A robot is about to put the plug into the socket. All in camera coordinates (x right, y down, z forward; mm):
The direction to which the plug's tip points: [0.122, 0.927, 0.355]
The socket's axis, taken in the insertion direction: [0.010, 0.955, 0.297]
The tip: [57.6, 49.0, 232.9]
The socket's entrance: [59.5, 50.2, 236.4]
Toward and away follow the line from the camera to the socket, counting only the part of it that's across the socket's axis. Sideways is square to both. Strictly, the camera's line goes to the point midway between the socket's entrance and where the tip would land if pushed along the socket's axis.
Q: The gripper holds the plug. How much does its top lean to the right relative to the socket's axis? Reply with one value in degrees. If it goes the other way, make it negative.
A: -5.2
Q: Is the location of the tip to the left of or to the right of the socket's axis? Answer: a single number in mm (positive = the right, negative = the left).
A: -1
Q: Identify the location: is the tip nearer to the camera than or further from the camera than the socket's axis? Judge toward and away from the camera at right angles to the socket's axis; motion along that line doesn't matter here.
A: Nearer
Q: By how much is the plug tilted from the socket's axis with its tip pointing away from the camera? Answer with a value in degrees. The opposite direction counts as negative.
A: 5.2
